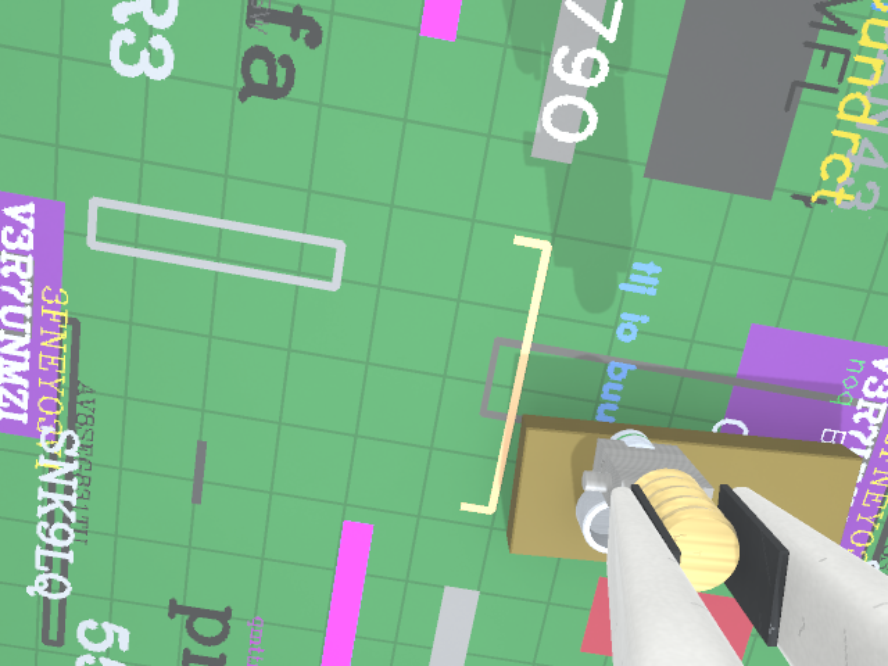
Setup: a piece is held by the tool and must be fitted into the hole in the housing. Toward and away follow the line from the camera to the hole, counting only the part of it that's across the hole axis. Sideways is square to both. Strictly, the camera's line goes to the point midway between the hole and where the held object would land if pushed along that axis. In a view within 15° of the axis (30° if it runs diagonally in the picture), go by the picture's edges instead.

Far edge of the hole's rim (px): (622, 545)
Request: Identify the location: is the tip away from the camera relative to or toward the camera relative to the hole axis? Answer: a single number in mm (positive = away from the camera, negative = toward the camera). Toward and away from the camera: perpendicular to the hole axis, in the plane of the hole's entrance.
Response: -15.4
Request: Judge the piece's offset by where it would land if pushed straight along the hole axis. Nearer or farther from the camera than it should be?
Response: nearer
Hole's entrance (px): (612, 527)
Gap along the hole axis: 0.5 mm
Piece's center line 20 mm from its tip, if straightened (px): (656, 492)
